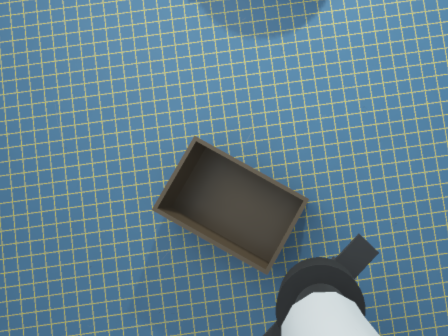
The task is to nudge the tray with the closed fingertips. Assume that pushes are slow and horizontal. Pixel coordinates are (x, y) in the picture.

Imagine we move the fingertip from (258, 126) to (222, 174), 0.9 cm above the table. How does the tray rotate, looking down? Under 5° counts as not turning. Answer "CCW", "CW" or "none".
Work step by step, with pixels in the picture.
In the picture, it goes mostly down.
The center of mass is at (235, 204).
The push's line passes left of the center of mass.
Pushing down, left of the center of mass, turns it counterclockwise.
Answer: CCW
